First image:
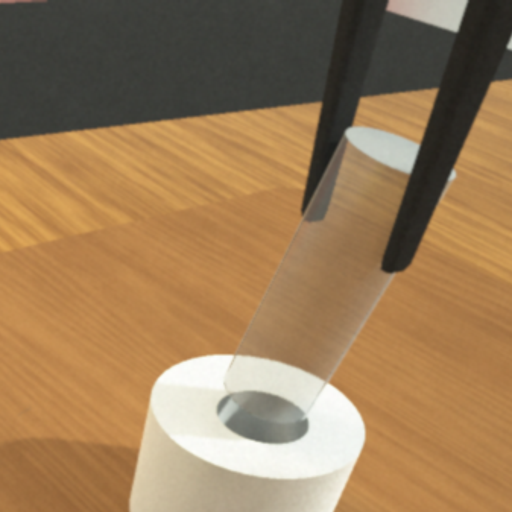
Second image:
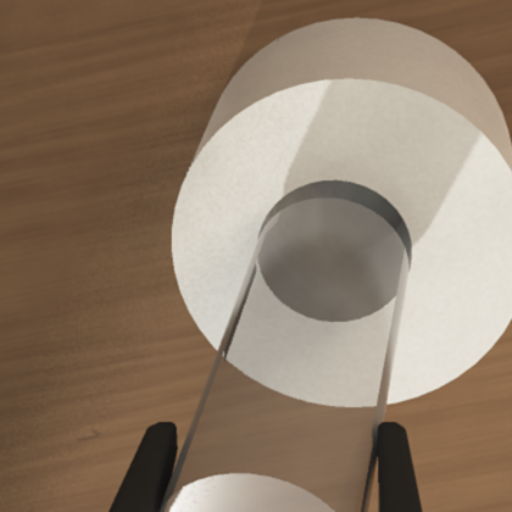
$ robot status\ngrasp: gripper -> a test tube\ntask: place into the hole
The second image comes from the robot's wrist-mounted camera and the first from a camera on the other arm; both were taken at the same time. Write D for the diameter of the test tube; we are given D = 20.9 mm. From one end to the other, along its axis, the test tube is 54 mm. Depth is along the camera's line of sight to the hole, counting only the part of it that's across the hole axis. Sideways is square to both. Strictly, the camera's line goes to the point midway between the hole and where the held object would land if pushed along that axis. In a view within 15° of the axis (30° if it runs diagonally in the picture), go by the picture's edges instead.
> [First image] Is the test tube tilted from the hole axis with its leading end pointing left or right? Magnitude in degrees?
10° left

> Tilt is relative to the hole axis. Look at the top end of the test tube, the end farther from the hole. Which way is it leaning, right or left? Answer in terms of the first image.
Right

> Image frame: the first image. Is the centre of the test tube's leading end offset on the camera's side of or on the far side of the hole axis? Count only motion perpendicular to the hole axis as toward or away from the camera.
Camera's side

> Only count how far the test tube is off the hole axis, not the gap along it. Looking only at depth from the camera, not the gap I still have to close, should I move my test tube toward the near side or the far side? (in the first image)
Toward the far side.

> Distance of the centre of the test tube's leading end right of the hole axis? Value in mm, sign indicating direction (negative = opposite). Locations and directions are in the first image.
-1.0

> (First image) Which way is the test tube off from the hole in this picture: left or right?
left
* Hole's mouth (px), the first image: (262, 416)
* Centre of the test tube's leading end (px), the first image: (264, 397)
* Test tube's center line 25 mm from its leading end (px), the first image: (319, 298)
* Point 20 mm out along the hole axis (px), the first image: (288, 338)
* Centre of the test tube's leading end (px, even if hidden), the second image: (332, 260)
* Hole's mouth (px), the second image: (334, 252)
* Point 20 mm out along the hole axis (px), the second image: (326, 318)
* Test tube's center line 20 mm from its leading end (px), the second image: (309, 349)
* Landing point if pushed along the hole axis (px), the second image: (334, 244)
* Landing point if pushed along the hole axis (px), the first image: (257, 417)

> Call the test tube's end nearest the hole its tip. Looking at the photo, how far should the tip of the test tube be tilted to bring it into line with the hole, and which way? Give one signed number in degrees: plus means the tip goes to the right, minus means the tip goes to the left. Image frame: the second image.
-5°

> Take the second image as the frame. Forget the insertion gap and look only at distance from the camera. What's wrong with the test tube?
Too close to the camera.

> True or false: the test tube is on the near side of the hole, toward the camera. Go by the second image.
True
